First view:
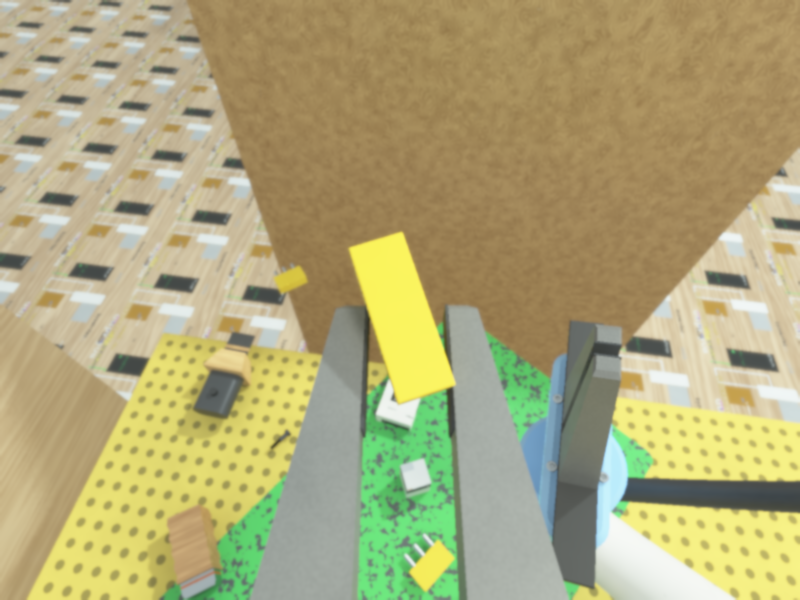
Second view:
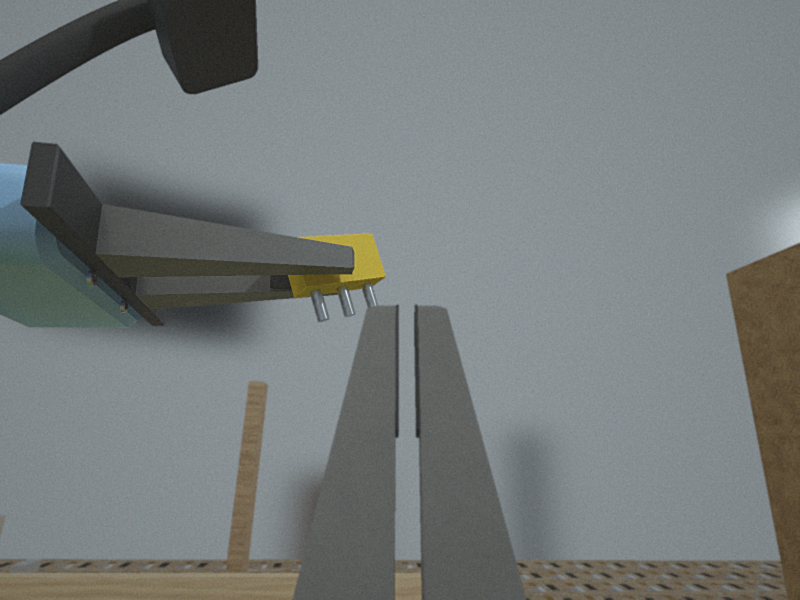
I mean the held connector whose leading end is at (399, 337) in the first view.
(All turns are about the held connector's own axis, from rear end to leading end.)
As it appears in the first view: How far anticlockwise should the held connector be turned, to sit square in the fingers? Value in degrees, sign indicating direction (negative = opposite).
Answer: -18
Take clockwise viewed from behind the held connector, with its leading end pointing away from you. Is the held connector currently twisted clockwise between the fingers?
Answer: no
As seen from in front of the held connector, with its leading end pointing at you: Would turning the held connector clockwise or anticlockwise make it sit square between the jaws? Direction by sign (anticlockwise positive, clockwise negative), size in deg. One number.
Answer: +18
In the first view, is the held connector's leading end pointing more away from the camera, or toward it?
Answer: away
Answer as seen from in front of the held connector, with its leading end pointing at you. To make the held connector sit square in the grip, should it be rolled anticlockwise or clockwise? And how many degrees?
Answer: anticlockwise, 18 deg
